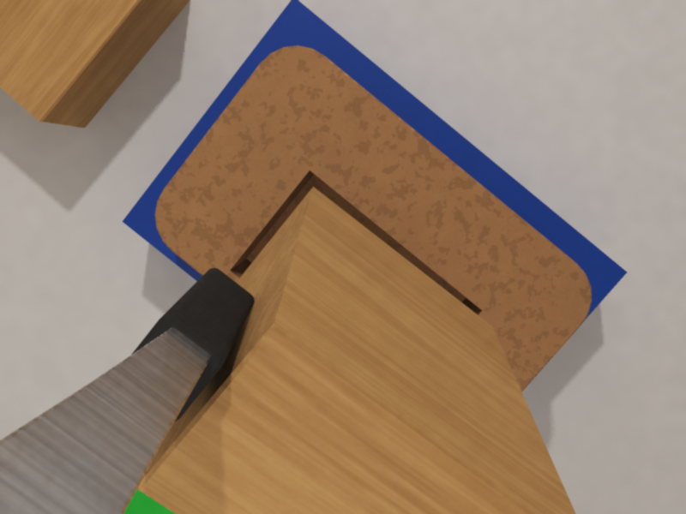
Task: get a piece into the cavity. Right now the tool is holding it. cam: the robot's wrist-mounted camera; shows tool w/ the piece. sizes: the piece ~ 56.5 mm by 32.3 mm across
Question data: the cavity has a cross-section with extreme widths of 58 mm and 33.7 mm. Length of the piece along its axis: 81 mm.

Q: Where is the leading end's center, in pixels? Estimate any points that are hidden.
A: x=363, y=305

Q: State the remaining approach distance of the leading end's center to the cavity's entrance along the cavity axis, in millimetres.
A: Hard to tell when looking along the axis: roughly 4 to 23 mm. A side view would settle it.

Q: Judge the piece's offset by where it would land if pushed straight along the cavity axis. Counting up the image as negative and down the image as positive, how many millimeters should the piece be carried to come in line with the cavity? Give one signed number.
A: -2.1 mm

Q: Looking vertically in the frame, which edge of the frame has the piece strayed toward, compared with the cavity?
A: The bottom edge

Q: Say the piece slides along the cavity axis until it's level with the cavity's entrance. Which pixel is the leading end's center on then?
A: x=363, y=298

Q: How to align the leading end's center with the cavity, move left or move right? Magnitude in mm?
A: left, 2.2 mm

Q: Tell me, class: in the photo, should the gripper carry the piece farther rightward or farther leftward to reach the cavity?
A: It should carry it farther leftward.

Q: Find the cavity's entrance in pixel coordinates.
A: x=355, y=290

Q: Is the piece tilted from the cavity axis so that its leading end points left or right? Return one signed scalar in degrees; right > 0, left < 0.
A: -1

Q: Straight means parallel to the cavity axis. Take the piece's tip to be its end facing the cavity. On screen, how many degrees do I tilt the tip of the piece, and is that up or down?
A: 11°, down

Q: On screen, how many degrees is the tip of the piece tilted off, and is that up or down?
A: 11°, up

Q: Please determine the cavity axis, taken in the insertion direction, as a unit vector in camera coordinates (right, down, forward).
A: [0.04, -0.12, 0.99]

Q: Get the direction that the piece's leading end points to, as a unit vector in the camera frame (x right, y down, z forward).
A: [0.02, -0.31, 0.95]
